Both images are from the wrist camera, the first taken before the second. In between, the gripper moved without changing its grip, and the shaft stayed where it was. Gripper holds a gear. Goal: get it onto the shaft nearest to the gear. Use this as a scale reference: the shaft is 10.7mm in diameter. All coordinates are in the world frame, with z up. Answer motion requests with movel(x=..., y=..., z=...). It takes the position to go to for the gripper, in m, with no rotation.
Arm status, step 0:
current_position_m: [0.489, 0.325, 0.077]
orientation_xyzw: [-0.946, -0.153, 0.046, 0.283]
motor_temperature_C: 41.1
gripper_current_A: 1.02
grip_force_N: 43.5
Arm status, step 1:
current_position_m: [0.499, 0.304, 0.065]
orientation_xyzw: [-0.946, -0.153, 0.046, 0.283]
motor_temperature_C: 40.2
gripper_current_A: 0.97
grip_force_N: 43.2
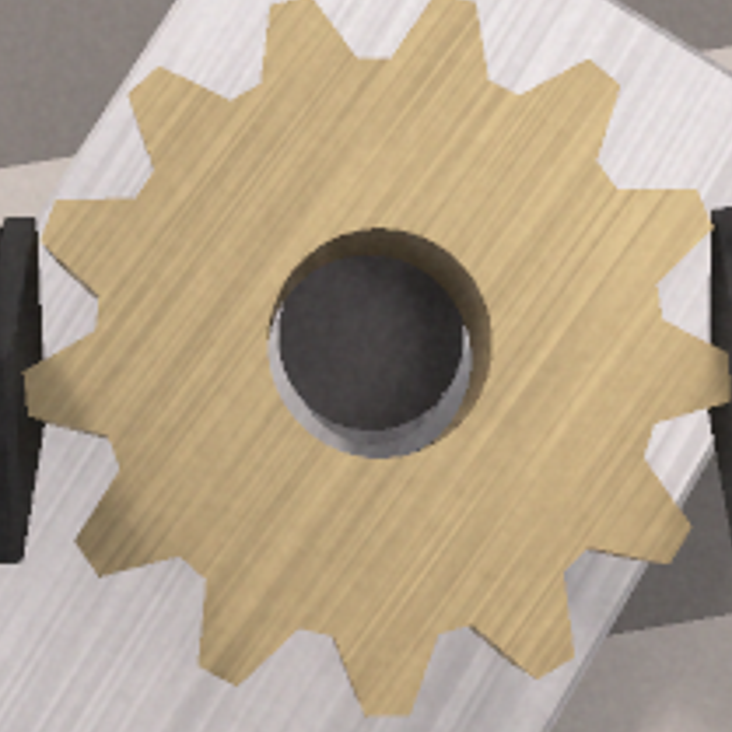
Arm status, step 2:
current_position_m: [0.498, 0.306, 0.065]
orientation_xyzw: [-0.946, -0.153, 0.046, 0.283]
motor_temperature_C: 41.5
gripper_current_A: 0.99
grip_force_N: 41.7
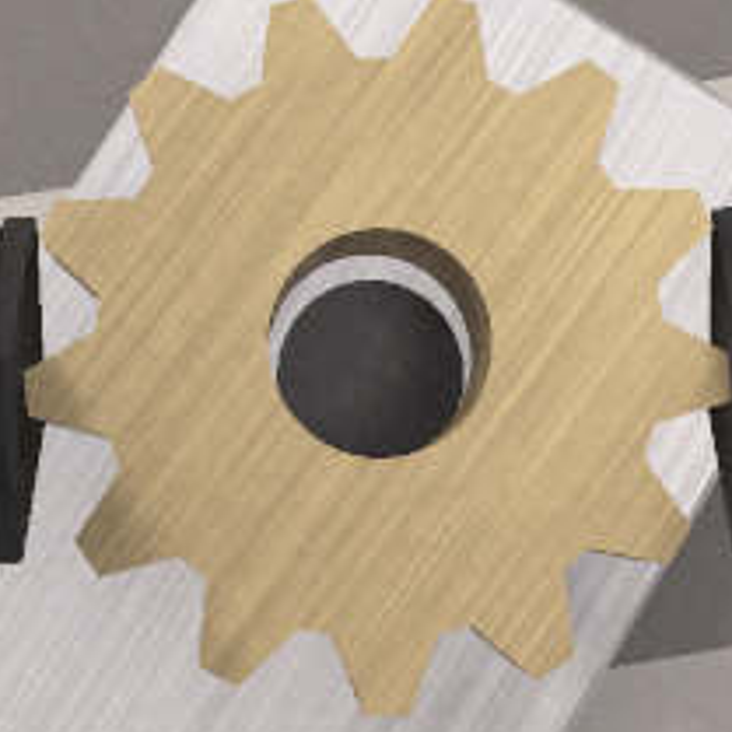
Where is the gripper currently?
[0.498, 0.306, 0.065]
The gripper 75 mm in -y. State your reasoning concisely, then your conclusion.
Now at [0.498, 0.306, 0.065]
Move by [0.000, -0.075, 0.000]
x: 0.498 + 0.000 = 0.498
y: 0.306 - 0.075 = 0.231
z: 0.065 + 0.000 = 0.065
Final answer: movel(x=0.498, y=0.231, z=0.065)
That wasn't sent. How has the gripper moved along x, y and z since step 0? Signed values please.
[0.009, -0.019, -0.012]
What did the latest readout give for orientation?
[-0.946, -0.153, 0.046, 0.283]
